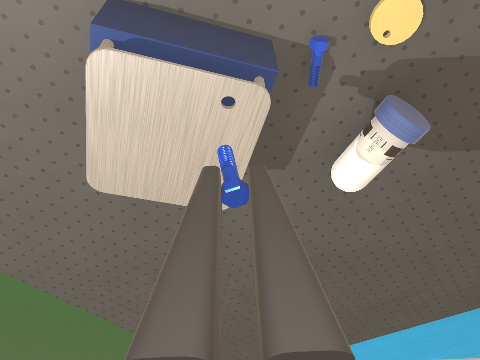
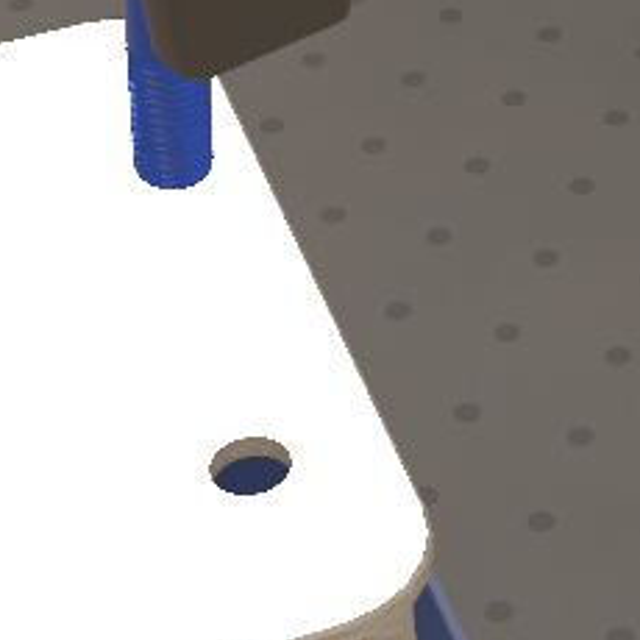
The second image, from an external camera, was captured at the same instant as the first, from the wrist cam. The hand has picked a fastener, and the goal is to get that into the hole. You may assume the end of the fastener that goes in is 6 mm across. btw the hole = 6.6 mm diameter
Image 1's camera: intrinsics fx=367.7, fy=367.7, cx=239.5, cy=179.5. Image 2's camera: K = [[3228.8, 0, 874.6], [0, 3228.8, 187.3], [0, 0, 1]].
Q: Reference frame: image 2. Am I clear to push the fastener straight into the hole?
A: Not yet. Tilt the fastener's tail end 4° to the left and 7° away from the viewer, pivoting on its tip. Shift the fastener 2.3 mm to the right and 0.7 mm toward the viewer. Then slide it straight in.
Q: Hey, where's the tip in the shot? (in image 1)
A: (224, 150)
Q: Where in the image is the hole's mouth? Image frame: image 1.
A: (228, 102)
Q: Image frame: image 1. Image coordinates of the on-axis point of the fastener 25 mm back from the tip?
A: (235, 195)
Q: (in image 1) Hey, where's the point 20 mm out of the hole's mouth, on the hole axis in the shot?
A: (228, 128)
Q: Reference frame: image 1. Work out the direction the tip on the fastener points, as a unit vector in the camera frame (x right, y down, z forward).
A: [-0.17, -0.67, 0.73]
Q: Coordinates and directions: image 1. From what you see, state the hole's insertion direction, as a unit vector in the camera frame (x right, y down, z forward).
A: [-0.03, -0.68, 0.73]
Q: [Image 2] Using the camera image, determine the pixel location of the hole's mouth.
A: (250, 465)
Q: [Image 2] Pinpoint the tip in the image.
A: (173, 162)
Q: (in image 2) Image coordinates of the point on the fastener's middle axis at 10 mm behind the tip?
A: (169, 67)
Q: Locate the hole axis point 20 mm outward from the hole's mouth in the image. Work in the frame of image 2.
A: (223, 282)
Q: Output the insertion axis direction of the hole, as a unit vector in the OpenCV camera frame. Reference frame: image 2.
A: [-0.03, 0.75, 0.66]
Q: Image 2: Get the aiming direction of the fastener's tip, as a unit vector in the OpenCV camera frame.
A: [-0.13, 0.67, 0.73]
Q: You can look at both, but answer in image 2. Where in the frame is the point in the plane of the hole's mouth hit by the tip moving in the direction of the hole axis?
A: (220, 464)
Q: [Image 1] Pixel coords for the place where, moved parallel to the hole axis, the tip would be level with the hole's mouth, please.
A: (224, 106)
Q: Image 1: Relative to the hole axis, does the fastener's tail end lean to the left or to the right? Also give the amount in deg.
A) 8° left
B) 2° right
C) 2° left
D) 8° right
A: D
